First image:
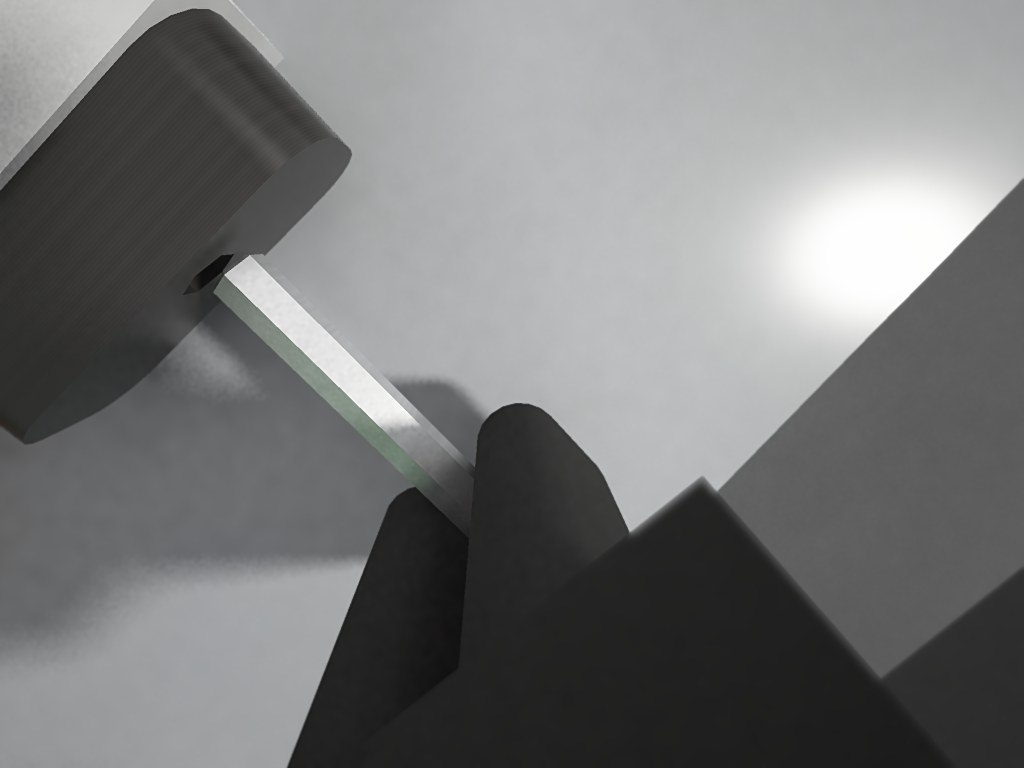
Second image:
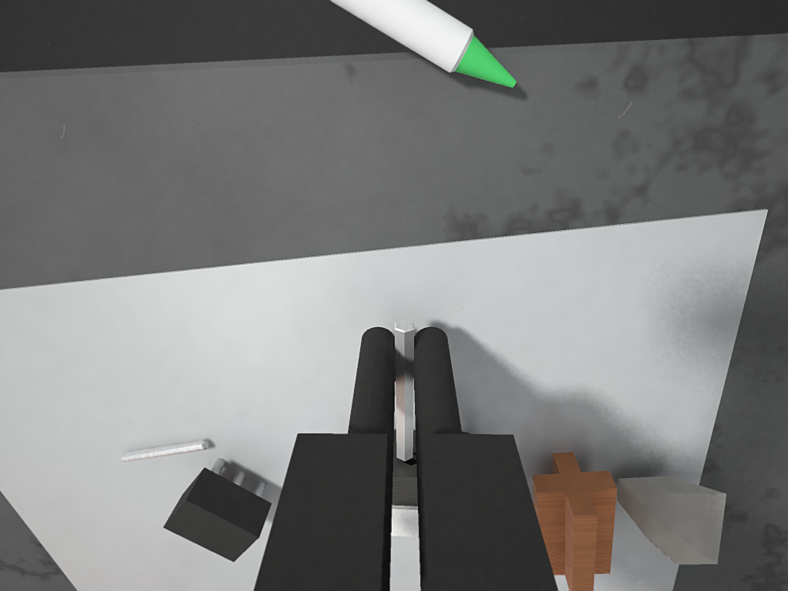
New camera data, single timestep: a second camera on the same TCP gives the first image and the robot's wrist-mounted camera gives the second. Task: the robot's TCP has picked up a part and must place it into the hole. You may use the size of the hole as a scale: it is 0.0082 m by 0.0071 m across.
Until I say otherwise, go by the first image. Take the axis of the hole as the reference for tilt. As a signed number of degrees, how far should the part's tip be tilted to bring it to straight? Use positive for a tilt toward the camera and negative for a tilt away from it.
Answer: +2°

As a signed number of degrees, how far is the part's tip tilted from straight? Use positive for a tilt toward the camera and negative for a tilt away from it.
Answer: -2°

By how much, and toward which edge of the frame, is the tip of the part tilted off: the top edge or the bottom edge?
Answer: 2° toward the top edge

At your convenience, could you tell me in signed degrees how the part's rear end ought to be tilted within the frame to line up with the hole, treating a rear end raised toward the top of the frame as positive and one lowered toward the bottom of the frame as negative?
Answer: +2°

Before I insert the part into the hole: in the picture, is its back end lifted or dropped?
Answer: Dropped

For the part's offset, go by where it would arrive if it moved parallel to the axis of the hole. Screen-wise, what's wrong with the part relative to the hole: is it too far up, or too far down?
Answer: It's too far up on the screen.

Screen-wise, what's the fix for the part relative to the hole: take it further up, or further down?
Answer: Take it further down on the screen.
